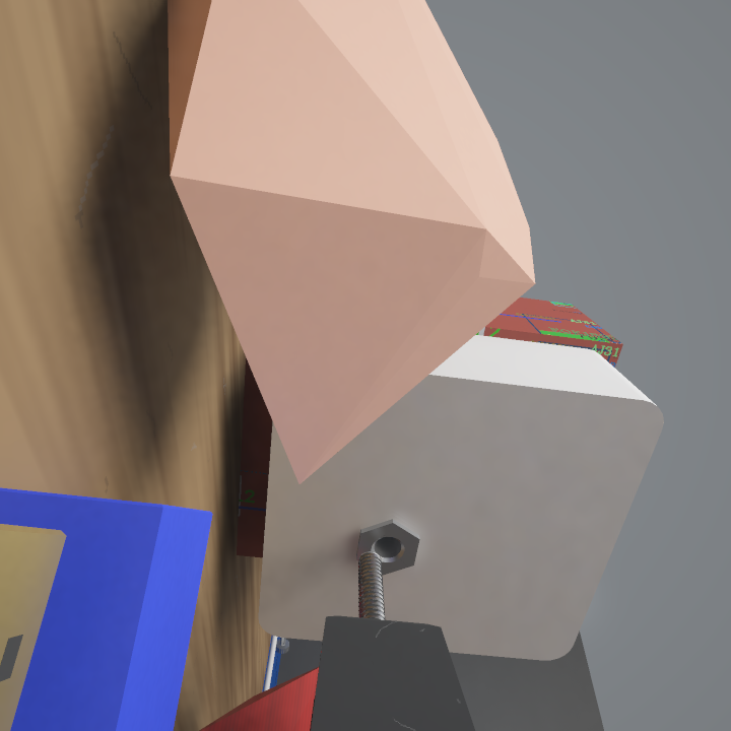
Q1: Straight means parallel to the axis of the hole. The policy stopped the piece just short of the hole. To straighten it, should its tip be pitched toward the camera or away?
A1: Its tip should be pitched toward the camera.
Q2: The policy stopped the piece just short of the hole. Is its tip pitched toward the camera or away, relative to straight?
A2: Its tip is pitched away from the camera.
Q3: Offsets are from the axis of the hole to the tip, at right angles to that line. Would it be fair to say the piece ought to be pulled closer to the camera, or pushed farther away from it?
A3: pushed
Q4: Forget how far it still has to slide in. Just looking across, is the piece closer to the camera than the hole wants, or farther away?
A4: closer
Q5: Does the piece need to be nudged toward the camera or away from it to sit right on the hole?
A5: Away from it
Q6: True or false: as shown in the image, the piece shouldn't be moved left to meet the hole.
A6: True
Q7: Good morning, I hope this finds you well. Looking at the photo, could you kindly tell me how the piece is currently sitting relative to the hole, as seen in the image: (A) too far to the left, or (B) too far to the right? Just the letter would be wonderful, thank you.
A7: A
